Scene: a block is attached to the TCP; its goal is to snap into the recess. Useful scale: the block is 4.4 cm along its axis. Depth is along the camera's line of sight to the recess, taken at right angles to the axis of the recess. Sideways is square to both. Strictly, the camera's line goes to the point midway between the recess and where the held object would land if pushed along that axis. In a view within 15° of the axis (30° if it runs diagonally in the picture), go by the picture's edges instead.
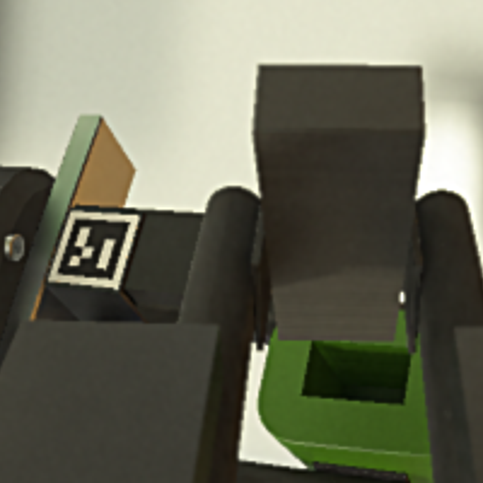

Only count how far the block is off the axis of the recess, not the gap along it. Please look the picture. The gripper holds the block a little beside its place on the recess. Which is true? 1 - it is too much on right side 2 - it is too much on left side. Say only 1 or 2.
1
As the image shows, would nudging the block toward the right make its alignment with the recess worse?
Yes
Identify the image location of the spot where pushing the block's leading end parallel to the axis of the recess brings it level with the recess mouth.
(371, 372)
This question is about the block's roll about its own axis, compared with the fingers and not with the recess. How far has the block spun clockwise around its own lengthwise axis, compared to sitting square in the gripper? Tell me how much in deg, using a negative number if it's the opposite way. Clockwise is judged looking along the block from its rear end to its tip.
0
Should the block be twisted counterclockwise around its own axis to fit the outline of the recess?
No
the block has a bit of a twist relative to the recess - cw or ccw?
ccw
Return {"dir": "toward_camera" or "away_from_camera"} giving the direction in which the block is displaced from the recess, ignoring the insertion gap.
{"dir": "toward_camera"}
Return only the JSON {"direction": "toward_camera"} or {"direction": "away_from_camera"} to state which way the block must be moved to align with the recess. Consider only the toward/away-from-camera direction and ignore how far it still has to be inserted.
{"direction": "away_from_camera"}
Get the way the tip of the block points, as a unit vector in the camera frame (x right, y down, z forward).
[-0.02, 0.48, 0.88]
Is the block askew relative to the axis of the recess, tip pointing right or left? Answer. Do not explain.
Left
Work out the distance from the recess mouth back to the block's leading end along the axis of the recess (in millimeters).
21.6
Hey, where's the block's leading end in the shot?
(336, 314)
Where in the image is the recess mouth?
(356, 371)
